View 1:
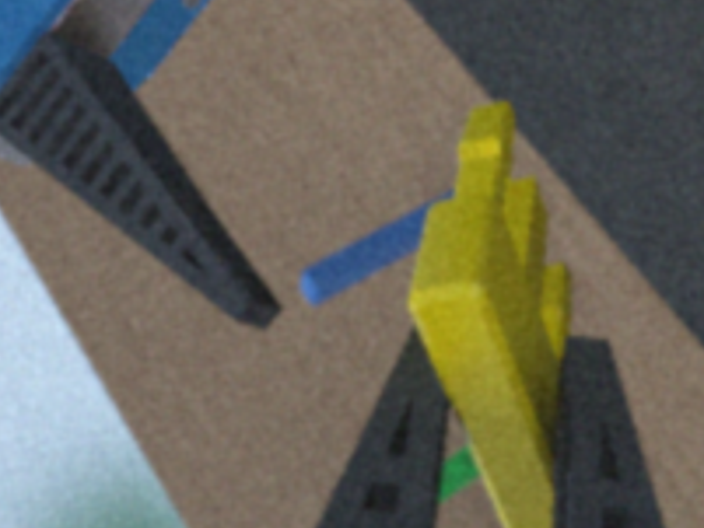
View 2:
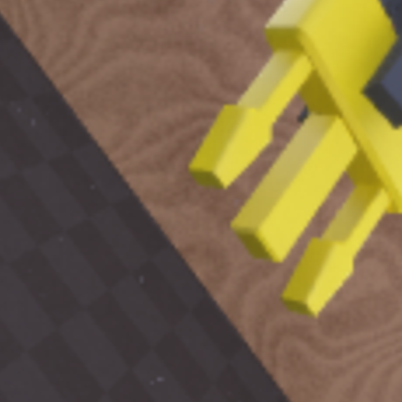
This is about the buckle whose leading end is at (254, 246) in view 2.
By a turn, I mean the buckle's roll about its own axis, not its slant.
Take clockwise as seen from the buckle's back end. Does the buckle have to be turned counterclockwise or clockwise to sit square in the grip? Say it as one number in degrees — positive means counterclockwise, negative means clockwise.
-23
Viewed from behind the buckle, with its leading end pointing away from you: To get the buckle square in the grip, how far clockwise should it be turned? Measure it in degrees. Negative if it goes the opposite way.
23
